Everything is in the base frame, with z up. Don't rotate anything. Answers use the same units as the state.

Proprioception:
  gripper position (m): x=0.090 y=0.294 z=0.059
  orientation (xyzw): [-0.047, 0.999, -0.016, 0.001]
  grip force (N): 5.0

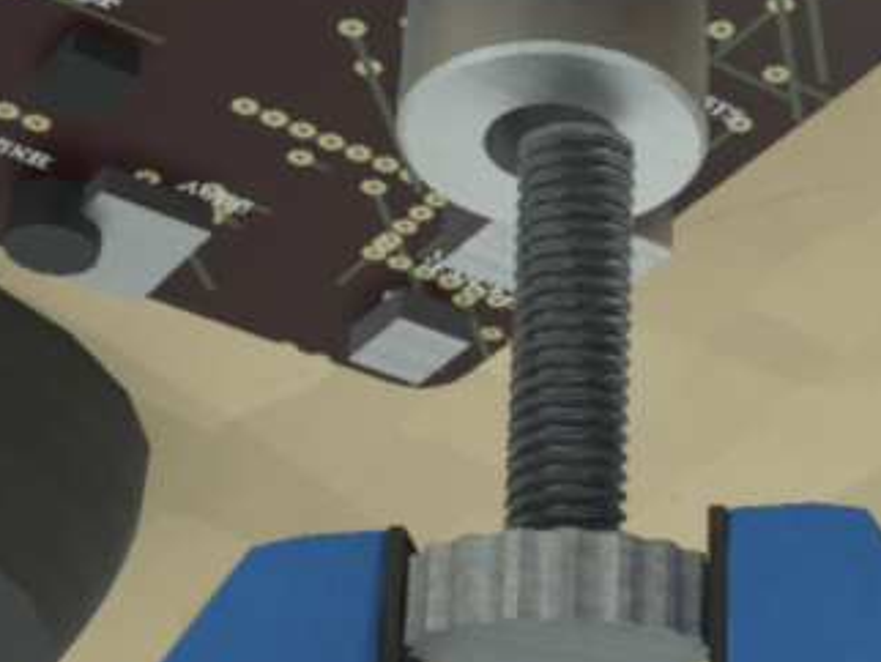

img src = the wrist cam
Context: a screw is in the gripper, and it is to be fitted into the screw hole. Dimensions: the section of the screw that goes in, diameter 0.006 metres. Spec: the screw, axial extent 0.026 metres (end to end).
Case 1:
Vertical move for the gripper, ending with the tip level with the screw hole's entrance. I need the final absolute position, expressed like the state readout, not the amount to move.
x=0.090 y=0.294 z=0.057
